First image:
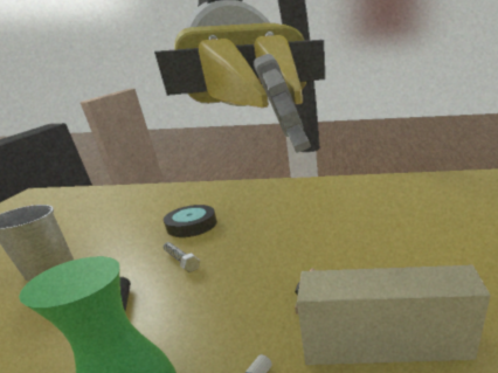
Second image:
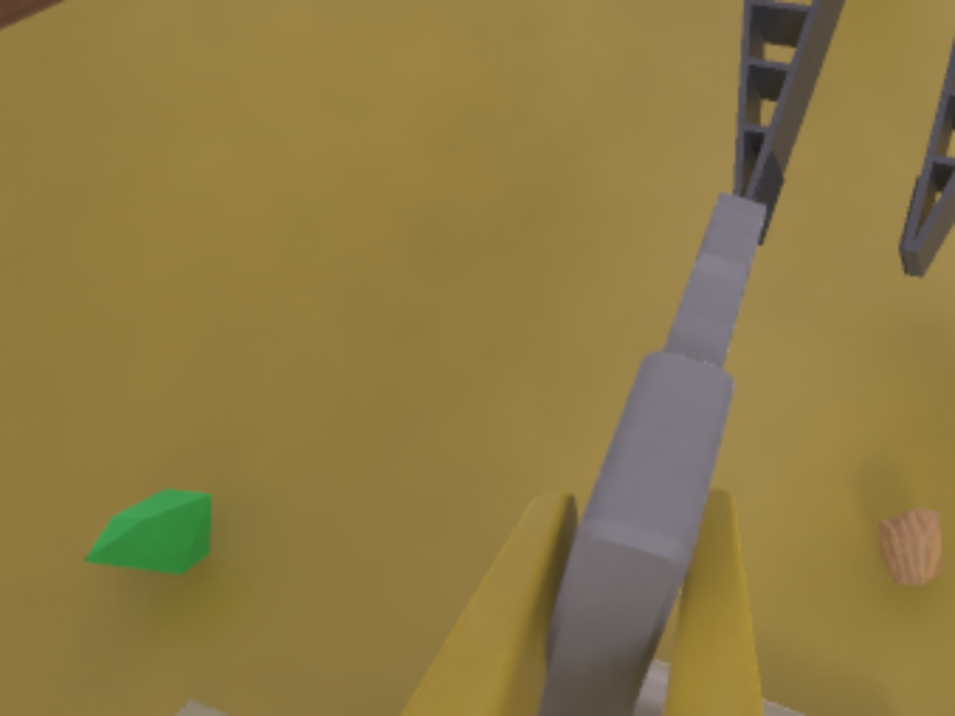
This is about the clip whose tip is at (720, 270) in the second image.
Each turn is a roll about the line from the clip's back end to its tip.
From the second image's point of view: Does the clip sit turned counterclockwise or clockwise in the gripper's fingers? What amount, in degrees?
Clockwise, 17 deg

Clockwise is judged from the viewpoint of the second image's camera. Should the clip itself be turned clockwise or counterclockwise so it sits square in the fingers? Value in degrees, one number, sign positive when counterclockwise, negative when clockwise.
+17

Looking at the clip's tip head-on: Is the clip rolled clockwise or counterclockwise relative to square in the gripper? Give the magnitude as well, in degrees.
Counterclockwise, 17 deg

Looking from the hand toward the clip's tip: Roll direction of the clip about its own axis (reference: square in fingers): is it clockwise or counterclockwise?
Clockwise
